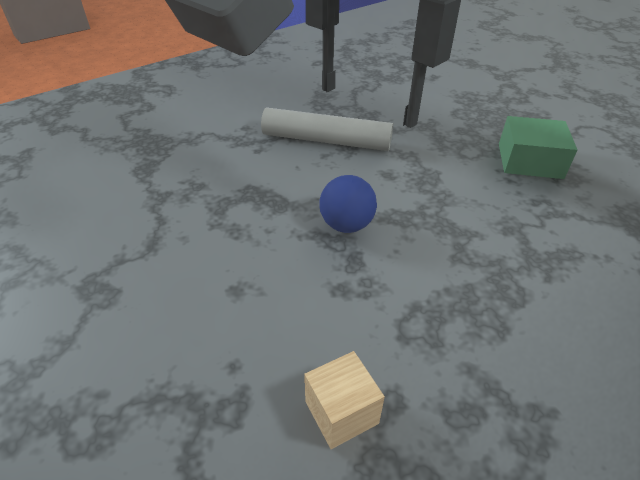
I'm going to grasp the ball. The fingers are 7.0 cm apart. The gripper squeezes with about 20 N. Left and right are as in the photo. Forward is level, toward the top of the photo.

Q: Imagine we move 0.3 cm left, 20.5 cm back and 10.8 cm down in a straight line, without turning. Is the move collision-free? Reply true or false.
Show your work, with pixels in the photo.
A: Path of the gripper's tip: (366, 106) to (375, 463)
Height above the table: 11.4 cm to 0.6 cm
After 20.5 cm, a finger hits the wooden cube at (324, 365).
Answer: false
